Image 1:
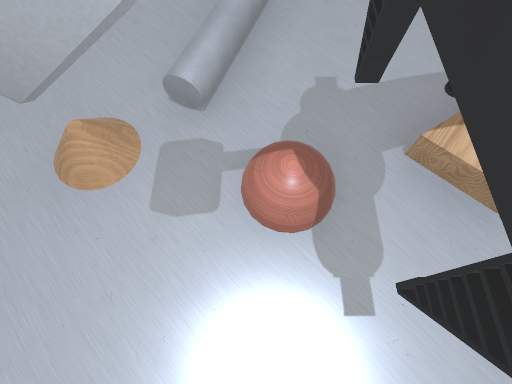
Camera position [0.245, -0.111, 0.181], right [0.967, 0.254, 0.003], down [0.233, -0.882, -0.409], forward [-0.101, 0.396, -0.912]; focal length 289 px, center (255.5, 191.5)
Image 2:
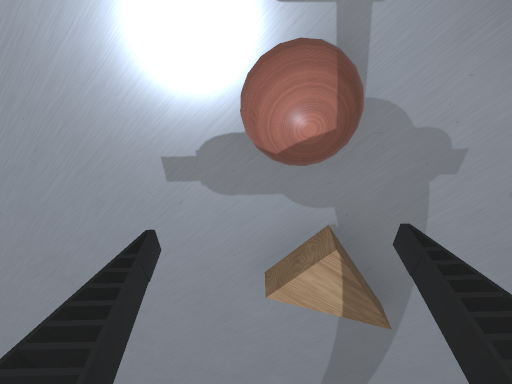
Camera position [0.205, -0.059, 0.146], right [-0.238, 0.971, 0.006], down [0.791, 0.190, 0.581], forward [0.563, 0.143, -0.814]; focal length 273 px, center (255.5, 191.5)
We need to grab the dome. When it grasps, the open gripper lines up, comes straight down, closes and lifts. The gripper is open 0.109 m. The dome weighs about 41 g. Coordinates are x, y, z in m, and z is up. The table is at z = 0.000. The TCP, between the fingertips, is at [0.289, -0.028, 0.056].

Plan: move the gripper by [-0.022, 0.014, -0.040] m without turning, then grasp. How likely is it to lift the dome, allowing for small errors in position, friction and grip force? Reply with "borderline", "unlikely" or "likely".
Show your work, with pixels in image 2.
Open fingertips: [206, 163] and [408, 158]
Their height above the table: 0.017 m
Way in: clear.
The fingers overlap it by 0.010 m from their tips.
They meet a corner or a slope.
That's too steep for friction to hold.
Answer: unlikely

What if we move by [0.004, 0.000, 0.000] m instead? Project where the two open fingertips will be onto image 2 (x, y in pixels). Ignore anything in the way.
[158, 246] and [391, 240]

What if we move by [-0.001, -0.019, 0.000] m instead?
[115, 232] and [358, 226]

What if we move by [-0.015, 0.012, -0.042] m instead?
[202, 171] and [397, 166]

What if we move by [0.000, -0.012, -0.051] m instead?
[162, 176] and [342, 171]

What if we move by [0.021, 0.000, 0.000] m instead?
[157, 268] and [374, 263]

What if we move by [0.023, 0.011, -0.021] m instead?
[187, 244] and [377, 240]

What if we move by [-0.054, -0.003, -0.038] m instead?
[178, 98] and [416, 91]

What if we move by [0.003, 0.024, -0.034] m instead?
[217, 209] and [406, 204]
